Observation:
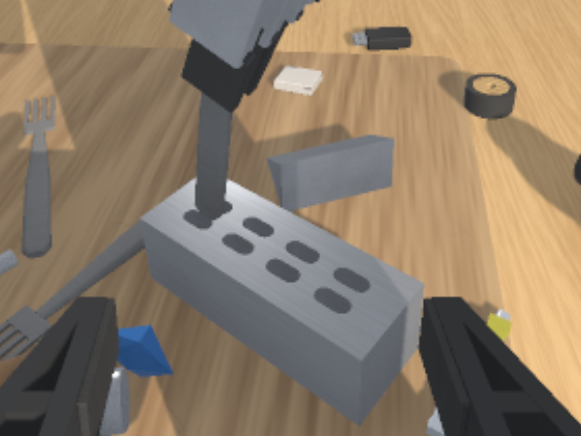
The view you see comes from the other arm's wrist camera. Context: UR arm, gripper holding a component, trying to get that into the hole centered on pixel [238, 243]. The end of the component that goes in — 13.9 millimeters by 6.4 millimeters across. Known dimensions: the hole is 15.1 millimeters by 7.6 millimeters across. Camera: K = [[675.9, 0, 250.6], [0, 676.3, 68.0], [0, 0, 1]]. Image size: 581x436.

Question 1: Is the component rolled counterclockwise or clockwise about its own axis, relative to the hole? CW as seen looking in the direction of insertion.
counterclockwise
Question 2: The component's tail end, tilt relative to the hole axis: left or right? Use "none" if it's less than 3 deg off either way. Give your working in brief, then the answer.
Bottom at x=208, y=214
50 mm back along its center line: x=215, y=120
If it were straight, that would be at x=197, y=117
The difference has a component of 17.8 px right
At about 2.58 px/mm, that's 17.8 / 2.58 = 6.9 mm
Its tail end leans asin(6.9 / 50) = 8° that way, so its bottom points left
Answer: right
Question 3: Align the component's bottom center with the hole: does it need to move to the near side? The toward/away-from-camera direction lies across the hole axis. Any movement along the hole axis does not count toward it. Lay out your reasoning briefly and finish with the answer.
Bottom at x=208, y=214, hole at x=238, y=243
Gap along the axis ≈ 1.9 mm
Pushed straight in, it lands at x=209, y=218
Its miss has a component of 29.0 px to the far side
Scale that way ≈ 1.69 px/mm
Offset = 29.0 / 1.69 = 17.2 mm
Answer: yes
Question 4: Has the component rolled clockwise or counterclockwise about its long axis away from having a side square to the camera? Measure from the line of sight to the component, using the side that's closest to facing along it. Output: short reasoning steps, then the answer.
Across its bottom, its midline runs from x=200, y=210 to x=216, y=219
Square to the camera, that would run from x=199, y=214 to x=218, y=215
So it's rolled about 33° clockwise
Answer: clockwise
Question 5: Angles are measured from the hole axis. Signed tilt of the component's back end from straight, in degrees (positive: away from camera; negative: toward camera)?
-3°
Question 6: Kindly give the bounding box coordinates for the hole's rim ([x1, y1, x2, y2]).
[222, 233, 254, 254]
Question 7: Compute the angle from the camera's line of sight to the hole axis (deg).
46 deg
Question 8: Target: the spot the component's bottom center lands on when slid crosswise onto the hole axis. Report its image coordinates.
x=238, y=240
